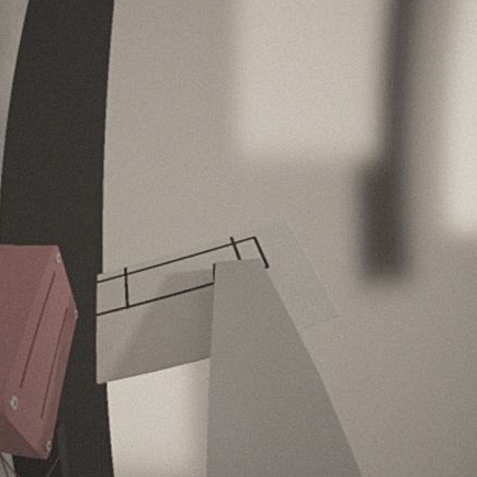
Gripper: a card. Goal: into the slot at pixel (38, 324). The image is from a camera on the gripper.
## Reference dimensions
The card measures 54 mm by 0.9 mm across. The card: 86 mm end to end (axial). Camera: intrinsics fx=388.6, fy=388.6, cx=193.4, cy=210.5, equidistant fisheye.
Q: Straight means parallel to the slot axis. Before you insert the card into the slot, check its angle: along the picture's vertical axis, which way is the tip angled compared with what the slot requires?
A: Down

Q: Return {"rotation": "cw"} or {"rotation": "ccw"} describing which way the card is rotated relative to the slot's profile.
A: {"rotation": "ccw"}

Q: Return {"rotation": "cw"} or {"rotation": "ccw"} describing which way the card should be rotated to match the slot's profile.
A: {"rotation": "cw"}

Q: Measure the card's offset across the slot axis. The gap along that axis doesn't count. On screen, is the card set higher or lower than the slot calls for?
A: higher

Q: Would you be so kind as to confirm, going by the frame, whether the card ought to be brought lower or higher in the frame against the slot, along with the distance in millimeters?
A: Lower, 1 mm

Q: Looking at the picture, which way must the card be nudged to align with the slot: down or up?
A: Down

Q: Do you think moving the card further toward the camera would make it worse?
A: No

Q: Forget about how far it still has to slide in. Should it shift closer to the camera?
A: Yes

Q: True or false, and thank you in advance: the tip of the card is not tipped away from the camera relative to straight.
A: False

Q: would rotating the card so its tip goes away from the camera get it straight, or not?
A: no
